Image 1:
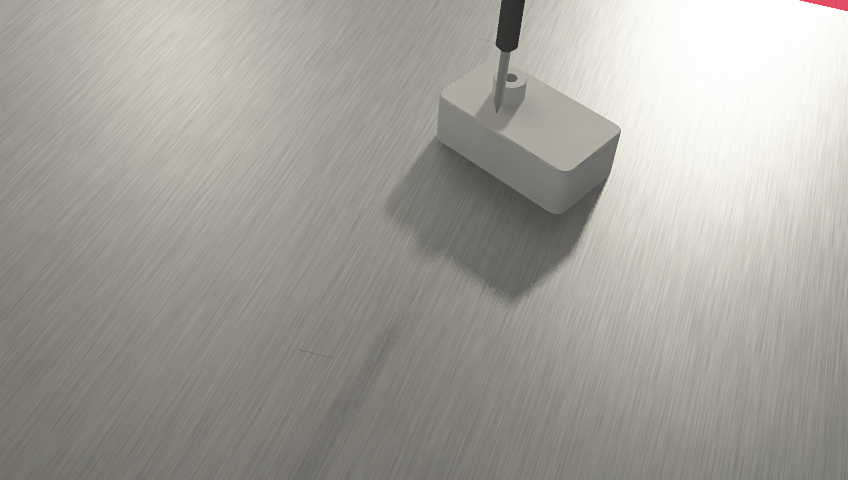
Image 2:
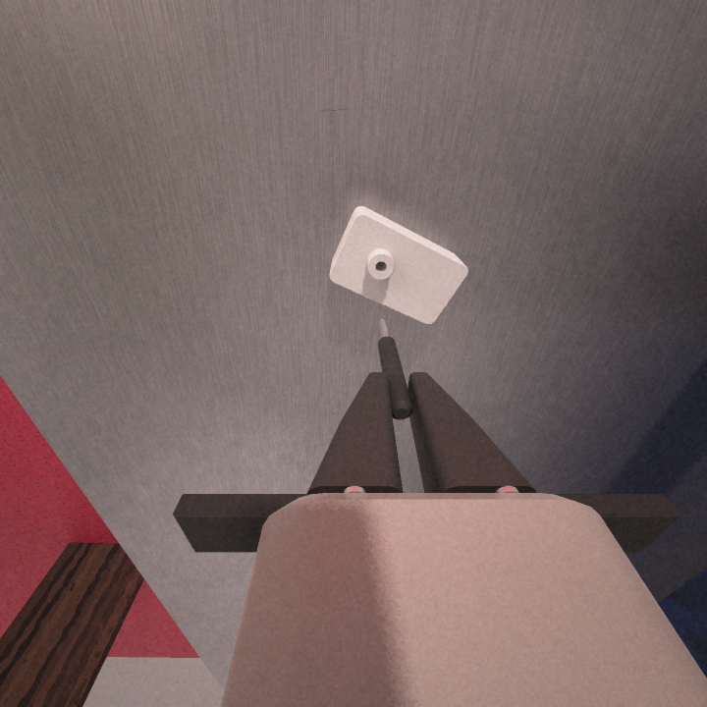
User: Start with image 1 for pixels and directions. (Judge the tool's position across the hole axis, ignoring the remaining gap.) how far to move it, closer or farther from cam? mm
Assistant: farther, 30.1 mm
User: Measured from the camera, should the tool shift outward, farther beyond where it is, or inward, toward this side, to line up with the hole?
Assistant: Outward
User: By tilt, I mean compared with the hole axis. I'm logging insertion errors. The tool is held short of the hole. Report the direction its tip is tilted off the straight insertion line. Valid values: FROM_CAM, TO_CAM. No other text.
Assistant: TO_CAM
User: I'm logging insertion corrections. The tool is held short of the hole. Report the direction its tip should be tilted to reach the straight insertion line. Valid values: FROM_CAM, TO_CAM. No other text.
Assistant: FROM_CAM
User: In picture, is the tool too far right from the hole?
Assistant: No
